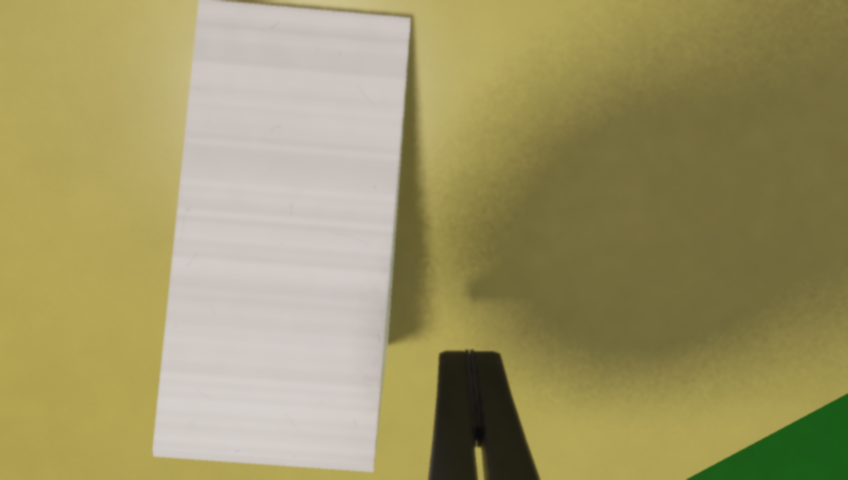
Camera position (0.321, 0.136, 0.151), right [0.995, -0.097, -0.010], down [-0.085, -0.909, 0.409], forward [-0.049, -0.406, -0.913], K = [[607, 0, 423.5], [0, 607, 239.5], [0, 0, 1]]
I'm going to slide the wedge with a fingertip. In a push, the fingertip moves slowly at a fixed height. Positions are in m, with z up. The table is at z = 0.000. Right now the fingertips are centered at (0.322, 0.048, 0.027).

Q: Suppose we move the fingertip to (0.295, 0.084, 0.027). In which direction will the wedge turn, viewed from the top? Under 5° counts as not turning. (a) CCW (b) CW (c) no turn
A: a

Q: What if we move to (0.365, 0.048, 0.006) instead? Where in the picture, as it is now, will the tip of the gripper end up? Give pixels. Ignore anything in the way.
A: (620, 302)
